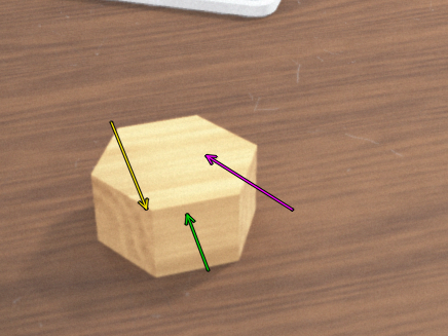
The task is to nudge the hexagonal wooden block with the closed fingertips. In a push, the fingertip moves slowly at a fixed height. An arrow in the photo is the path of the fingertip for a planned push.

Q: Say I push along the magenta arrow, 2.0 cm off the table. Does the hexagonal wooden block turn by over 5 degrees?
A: Yes.
